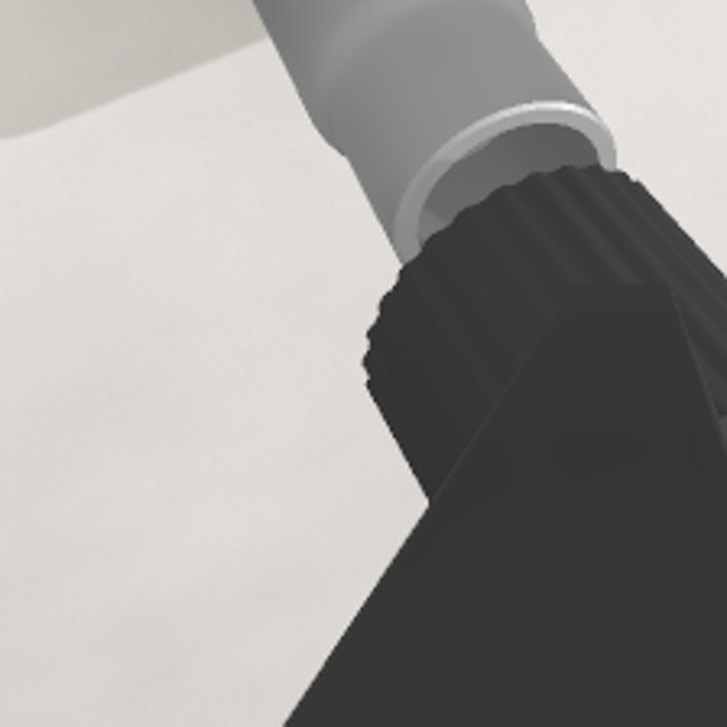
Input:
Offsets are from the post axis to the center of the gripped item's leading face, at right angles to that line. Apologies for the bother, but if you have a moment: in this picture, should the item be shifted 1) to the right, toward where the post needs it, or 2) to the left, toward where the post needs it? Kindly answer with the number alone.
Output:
1

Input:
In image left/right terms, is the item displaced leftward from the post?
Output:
Yes

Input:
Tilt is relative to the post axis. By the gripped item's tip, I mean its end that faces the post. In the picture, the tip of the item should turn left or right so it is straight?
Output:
right

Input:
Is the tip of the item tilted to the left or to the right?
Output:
The tip is tilted to the left.
